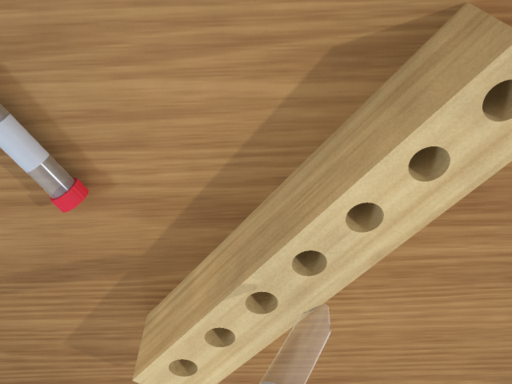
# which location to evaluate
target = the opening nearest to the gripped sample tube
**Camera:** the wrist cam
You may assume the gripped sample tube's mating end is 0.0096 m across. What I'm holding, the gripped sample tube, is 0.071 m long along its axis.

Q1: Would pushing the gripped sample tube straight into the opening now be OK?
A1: Not yet. Swing the gripped sample tube's back end 26 degrees right and 13 degrees away from the camera, pivoting on its tip. Move the gripped sample tube 2 mm left and 3 mm towards the camera. Then push it straight in.
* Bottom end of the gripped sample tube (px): [324, 306]
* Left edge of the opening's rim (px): [292, 266]
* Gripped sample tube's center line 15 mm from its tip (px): [306, 340]
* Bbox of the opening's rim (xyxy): [291, 250, 326, 276]
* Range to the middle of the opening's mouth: 14.9 cm
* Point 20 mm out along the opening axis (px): [317, 312]
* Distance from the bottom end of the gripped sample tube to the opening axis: 4 mm
